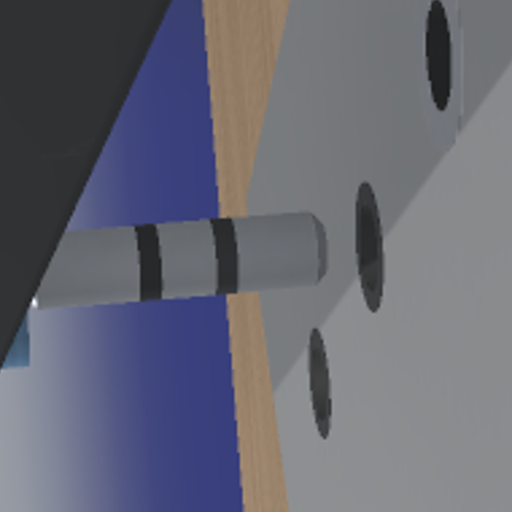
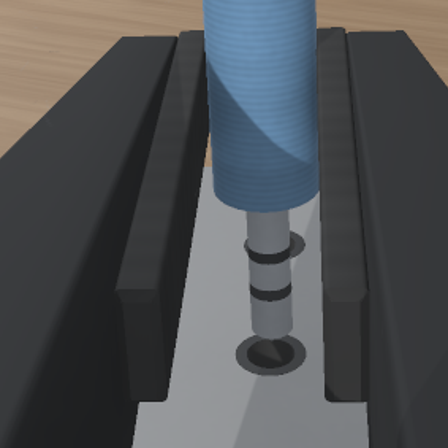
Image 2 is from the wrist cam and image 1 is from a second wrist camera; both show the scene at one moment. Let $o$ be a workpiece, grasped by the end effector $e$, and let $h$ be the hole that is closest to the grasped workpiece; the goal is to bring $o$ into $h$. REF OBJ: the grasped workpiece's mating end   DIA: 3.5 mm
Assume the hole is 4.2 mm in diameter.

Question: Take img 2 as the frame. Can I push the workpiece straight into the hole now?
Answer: Yes. It's lined up and straight, so guide it straight in.
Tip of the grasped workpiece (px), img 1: (322, 248)
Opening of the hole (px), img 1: (369, 246)
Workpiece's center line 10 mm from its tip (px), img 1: (108, 265)
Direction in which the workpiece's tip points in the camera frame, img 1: [1.00, -0.08, 0.05]
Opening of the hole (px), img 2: (270, 353)
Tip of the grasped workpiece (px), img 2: (272, 331)
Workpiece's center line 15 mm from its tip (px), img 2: (266, 174)
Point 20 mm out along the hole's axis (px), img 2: (262, 143)
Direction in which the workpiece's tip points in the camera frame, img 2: [0.05, 0.93, 0.37]
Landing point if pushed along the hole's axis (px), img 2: (273, 352)
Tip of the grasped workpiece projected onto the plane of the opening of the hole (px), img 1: (368, 244)
